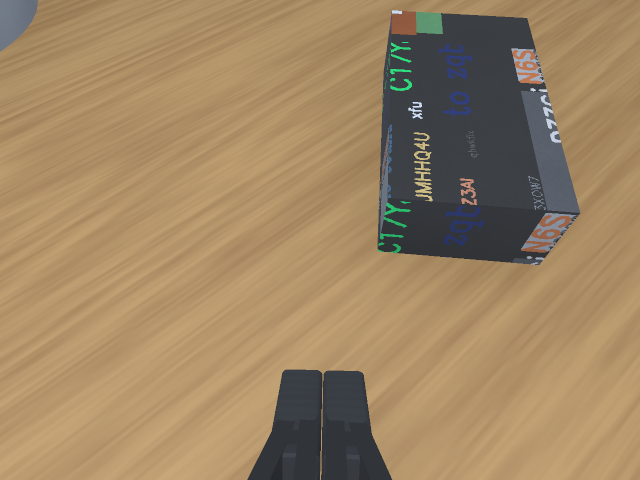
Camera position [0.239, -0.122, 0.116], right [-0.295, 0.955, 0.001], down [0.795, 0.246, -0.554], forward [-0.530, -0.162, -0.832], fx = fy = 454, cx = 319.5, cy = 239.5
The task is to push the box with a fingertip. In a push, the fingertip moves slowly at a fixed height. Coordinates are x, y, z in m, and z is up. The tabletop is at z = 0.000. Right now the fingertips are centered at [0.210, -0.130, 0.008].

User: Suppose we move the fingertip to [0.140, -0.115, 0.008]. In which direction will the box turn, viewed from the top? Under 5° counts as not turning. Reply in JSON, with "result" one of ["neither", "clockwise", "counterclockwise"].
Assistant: {"result": "neither"}

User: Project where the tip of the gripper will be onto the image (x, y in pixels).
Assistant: [434, 184]

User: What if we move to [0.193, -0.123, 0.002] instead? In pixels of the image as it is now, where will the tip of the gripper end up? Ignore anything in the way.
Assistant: [365, 339]
